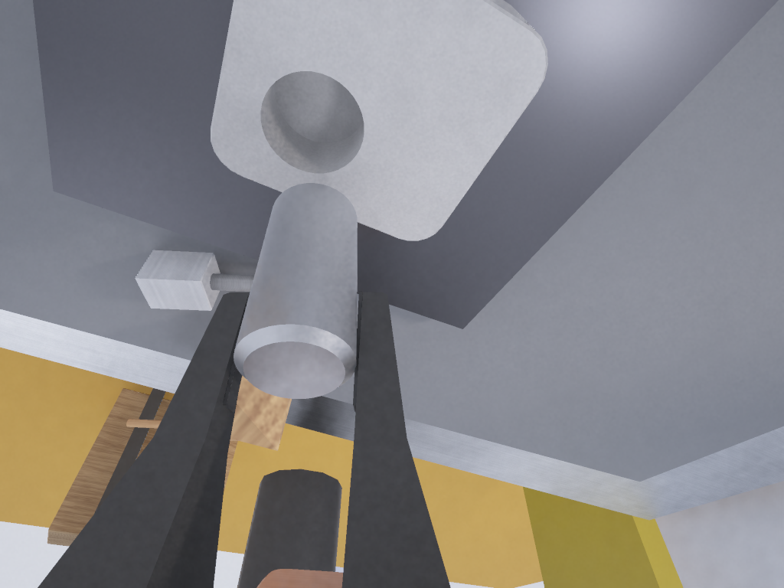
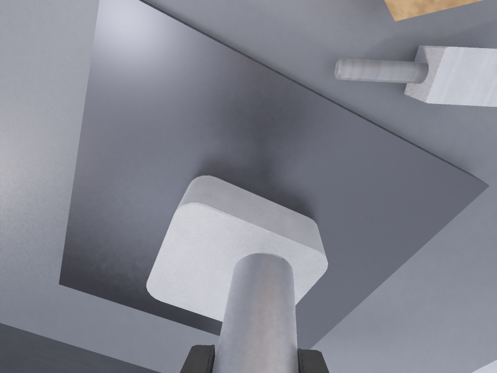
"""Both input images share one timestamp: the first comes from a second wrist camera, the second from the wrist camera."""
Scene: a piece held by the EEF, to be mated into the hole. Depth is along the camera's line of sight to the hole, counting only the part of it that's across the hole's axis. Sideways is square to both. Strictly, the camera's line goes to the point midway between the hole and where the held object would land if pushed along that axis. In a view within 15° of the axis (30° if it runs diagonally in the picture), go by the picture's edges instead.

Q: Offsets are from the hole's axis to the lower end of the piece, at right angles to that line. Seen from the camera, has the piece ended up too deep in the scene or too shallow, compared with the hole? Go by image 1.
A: Too deep
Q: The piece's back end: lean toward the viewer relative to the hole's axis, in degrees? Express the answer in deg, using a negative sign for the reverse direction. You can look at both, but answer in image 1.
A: 1
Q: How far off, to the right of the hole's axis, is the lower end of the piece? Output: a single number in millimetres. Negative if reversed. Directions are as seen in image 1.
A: 6.1
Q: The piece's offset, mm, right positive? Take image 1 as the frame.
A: 6.1 mm
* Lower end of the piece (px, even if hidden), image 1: (315, 216)
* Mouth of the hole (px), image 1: (313, 126)
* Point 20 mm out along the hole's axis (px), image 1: (300, 167)
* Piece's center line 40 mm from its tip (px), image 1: (299, 342)
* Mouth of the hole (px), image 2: (263, 274)
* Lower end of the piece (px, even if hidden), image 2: (263, 271)
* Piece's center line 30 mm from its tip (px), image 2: (256, 364)
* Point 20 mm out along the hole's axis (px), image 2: (263, 317)
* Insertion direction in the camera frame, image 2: [0.05, -0.49, 0.87]
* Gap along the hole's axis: 13.8 mm
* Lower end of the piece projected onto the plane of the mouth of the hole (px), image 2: (263, 244)
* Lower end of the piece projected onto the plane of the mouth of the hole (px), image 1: (322, 187)
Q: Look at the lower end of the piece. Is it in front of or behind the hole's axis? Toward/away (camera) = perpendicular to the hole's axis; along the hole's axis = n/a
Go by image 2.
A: In front
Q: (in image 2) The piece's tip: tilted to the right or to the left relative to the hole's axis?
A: Right
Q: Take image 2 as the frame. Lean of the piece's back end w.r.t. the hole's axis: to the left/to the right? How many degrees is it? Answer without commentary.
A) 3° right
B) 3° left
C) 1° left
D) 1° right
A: B
